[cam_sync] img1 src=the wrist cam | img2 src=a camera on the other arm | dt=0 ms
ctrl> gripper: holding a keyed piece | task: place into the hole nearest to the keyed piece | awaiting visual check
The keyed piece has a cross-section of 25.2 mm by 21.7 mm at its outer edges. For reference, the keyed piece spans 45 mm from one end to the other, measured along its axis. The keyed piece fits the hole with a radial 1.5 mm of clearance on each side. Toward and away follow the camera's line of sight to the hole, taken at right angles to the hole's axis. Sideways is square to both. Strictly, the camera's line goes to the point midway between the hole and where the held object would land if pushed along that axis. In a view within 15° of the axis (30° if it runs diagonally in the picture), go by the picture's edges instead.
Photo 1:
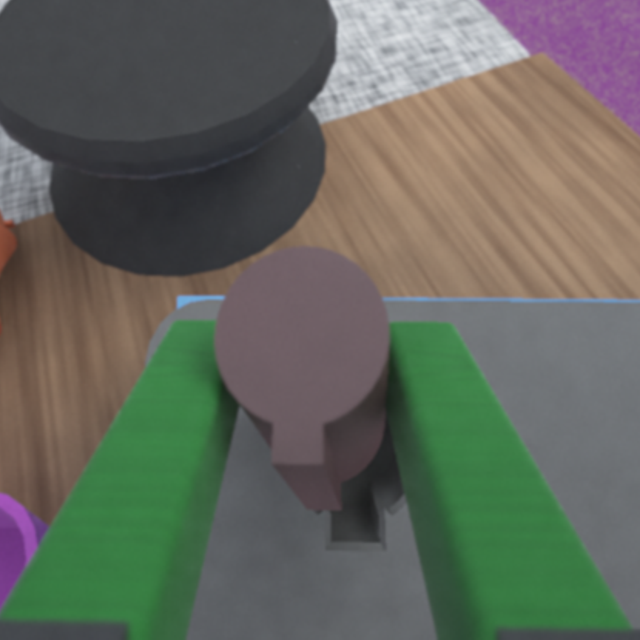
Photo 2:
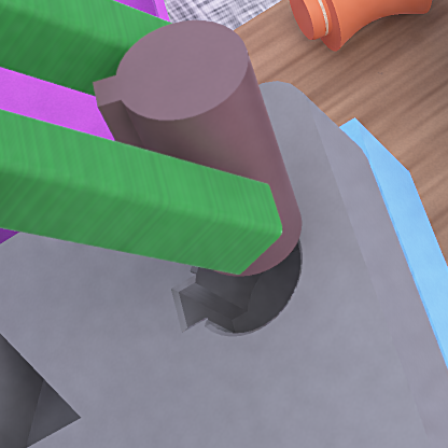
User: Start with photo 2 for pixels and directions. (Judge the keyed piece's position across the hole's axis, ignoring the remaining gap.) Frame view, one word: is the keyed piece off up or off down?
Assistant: up

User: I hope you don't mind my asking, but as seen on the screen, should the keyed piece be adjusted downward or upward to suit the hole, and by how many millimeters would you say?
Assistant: Downward, 7.3 mm

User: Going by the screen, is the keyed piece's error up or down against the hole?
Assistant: The error is up on the screen.

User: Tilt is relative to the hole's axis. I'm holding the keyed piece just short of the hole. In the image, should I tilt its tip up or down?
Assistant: Up

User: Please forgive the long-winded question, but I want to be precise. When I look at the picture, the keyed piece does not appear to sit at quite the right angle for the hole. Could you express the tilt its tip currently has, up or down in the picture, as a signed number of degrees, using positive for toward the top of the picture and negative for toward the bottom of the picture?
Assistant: -20°

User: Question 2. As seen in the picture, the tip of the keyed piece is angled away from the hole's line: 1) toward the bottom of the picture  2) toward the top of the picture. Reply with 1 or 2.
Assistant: 1

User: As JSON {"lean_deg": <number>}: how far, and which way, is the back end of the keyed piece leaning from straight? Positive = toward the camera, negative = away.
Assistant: {"lean_deg": 8}
